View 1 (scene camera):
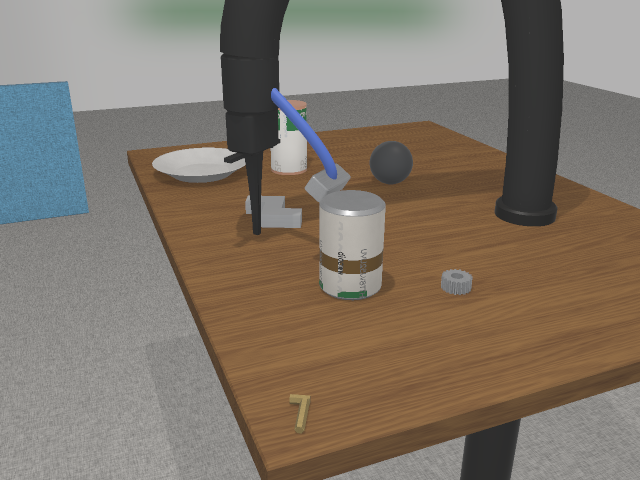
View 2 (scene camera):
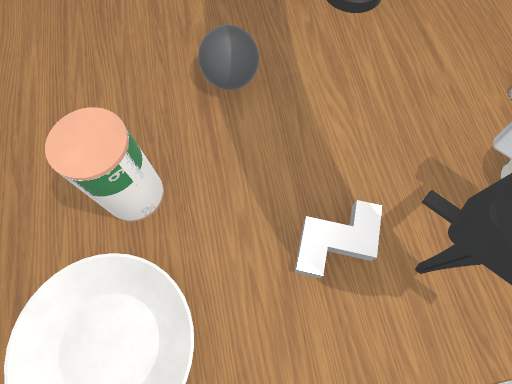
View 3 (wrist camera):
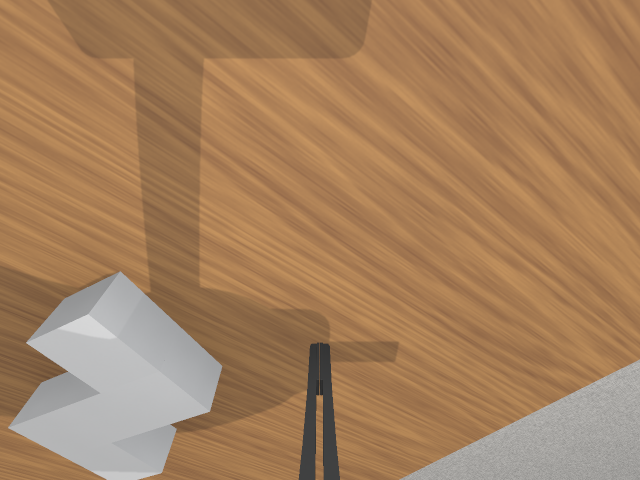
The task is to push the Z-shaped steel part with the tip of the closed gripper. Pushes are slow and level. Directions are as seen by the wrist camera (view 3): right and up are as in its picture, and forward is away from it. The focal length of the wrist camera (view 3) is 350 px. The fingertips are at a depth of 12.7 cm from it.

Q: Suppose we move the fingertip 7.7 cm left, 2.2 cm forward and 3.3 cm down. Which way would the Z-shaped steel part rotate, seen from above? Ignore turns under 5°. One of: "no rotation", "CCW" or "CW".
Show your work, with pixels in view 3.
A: The push goes from (319, 350) to (139, 410).
In view 3, it goes mostly left.
The center of mass is at (118, 395).
The push's line passes below the center of mass.
Pushing left, below the center of mass, turns it clockwise.
Answer: CW
